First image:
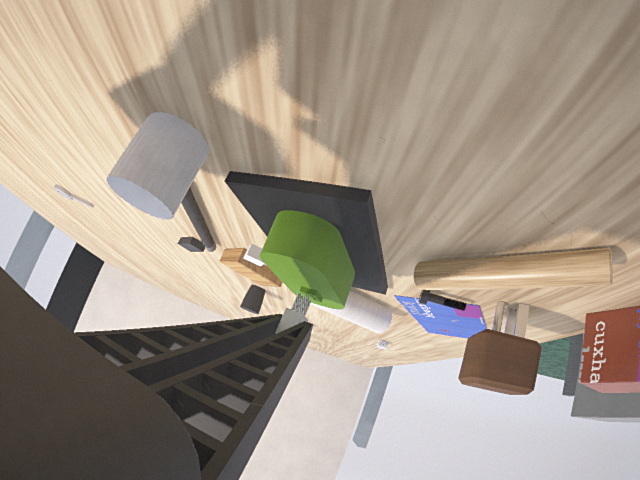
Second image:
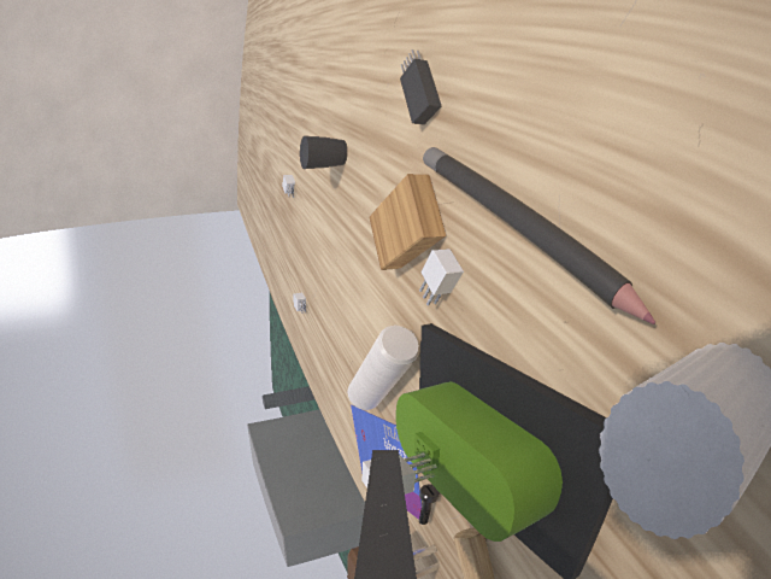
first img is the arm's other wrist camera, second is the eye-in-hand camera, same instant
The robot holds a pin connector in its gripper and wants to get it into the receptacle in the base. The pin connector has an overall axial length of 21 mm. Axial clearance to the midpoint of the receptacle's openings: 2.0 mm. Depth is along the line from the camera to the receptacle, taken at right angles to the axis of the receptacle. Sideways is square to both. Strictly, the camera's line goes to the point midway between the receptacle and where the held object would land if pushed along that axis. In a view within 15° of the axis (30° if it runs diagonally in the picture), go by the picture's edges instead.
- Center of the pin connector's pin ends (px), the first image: [305, 296]
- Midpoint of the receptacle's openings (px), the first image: [310, 297]
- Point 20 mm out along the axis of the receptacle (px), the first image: [296, 336]
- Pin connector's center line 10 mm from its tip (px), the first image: [296, 316]
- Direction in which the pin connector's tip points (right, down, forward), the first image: [0.37, -0.85, 0.37]
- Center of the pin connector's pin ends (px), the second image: [429, 464]
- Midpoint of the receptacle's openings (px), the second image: [423, 451]
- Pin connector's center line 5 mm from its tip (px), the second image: [416, 468]
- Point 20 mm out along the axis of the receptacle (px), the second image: [369, 468]
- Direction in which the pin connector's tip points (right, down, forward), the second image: [0.89, -0.07, 0.46]
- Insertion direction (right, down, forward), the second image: [0.89, -0.11, 0.43]
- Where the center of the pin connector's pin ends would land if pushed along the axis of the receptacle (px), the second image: [434, 462]
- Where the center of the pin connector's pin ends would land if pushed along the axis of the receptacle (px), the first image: [306, 292]
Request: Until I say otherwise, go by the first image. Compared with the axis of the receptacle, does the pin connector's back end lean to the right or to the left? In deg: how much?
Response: Left, 3 degrees
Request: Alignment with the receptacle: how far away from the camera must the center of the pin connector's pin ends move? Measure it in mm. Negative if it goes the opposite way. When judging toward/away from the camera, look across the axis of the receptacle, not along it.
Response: 6.6
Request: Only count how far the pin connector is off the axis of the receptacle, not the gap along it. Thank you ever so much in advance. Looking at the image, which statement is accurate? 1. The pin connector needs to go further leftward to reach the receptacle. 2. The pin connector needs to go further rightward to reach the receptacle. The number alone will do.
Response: 2
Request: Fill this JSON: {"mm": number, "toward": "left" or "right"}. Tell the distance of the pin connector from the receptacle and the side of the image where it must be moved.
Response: {"mm": 2.6, "toward": "right"}
